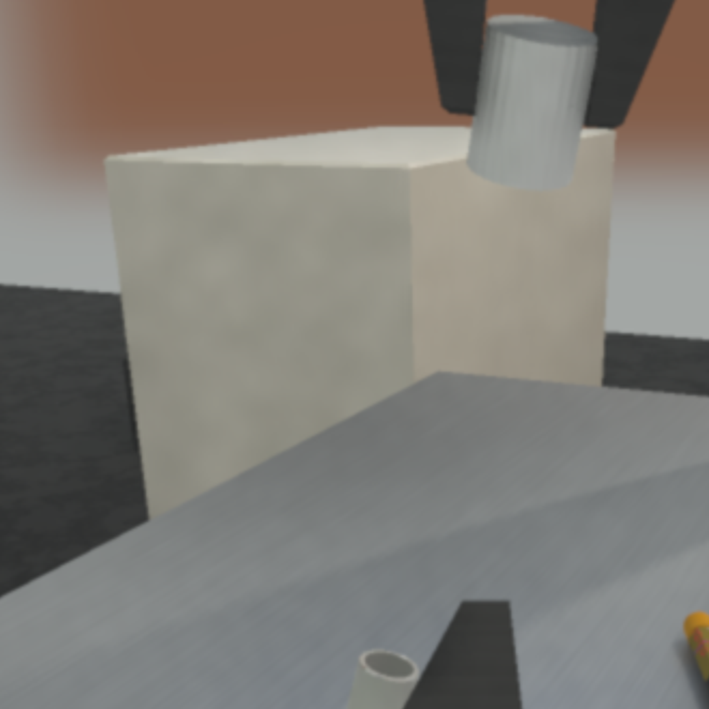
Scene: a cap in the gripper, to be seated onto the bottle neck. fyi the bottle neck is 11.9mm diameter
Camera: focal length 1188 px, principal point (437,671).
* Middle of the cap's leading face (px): (519,171)
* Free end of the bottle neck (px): (389,664)
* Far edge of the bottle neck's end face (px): (393,651)
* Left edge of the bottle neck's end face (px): (359,656)
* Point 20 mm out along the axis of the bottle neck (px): (414,571)
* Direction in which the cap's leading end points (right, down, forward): [-0.13, 0.75, 0.64]
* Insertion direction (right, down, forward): [-0.25, 0.86, 0.45]
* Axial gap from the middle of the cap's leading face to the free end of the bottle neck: 90 mm
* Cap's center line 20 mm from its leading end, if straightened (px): (555,32)
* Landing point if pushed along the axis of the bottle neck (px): (389,662)
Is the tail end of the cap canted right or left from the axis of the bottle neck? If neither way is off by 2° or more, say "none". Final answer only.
Left
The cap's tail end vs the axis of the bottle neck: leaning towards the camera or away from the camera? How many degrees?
Towards, 14°
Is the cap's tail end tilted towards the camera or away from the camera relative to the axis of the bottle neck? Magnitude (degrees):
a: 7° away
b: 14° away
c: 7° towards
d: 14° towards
d
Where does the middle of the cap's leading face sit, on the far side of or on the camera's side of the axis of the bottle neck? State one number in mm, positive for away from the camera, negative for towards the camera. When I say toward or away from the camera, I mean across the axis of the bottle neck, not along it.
+1
